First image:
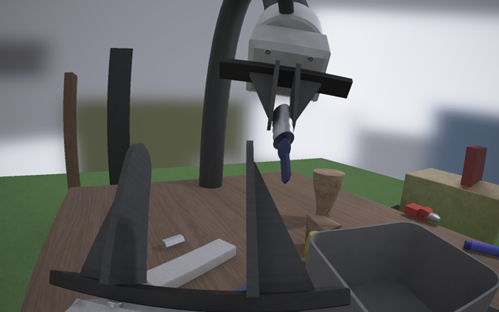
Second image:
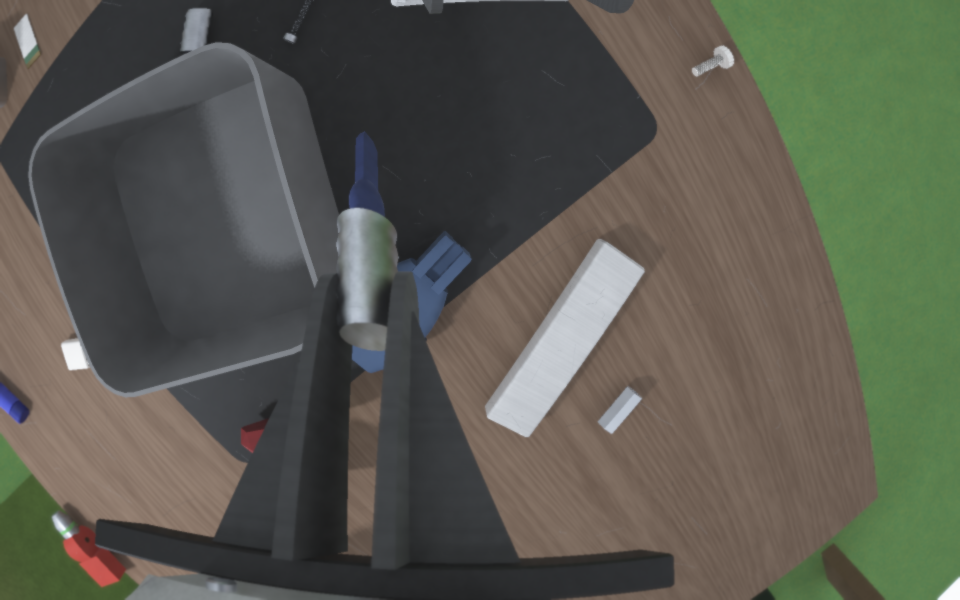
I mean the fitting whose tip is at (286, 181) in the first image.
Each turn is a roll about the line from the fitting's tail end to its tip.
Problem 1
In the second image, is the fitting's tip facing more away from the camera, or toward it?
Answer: Away
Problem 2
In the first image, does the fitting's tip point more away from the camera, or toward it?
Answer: Toward
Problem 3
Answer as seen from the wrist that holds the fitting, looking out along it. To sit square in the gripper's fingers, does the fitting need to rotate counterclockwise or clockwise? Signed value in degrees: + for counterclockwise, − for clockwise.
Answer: -18.9
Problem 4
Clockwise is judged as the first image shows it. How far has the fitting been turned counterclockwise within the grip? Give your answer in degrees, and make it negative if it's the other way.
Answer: -18.9
